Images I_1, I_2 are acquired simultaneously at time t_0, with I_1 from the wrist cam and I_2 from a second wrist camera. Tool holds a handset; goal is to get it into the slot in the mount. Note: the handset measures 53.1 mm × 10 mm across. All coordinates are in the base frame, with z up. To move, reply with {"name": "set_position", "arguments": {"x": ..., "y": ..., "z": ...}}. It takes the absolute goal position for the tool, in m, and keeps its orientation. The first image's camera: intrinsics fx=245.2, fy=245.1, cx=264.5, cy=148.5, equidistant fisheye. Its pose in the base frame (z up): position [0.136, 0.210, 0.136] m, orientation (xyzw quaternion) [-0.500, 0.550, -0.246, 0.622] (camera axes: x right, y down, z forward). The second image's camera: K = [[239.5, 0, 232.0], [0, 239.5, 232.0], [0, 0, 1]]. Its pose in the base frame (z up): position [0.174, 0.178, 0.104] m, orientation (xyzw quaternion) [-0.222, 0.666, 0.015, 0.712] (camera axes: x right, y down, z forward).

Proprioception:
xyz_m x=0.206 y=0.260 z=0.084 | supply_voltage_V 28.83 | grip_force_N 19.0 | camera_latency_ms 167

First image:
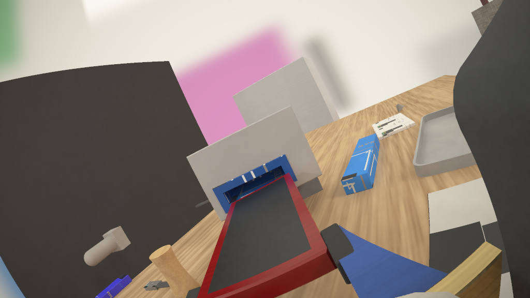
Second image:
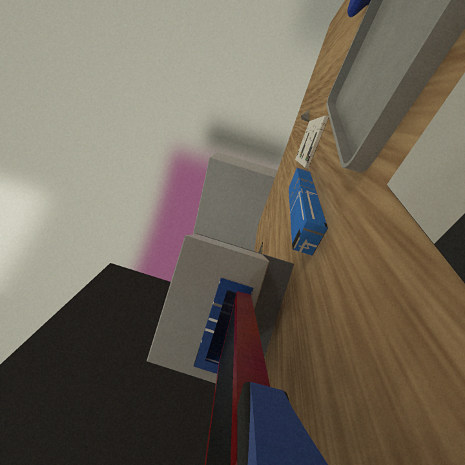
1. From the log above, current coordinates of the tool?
x=0.206 y=0.260 z=0.084
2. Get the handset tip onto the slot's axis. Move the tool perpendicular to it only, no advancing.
{"name": "set_position", "arguments": {"x": 0.205, "y": 0.264, "z": 0.091}}
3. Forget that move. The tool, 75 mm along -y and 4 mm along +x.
{"name": "set_position", "arguments": {"x": 0.210, "y": 0.185, "z": 0.084}}
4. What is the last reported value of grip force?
19.0 N
